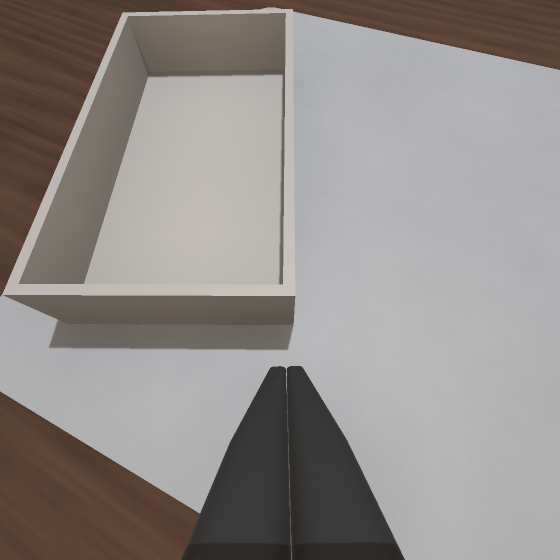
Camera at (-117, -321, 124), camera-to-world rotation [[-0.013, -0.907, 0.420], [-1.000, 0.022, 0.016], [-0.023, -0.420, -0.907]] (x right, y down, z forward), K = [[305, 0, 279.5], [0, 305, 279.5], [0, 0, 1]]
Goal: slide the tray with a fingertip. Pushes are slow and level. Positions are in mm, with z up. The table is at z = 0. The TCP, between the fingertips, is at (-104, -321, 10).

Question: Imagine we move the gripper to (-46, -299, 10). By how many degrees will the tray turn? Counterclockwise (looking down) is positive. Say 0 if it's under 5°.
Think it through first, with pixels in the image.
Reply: The push goes from (286, 382) to (234, 244).
In the image, it goes mostly up.
The center of mass is at (198, 154).
The push's line passes through the center of mass.
Pushing up, through the center of mass, slides it with almost no turn.
Answer: 0
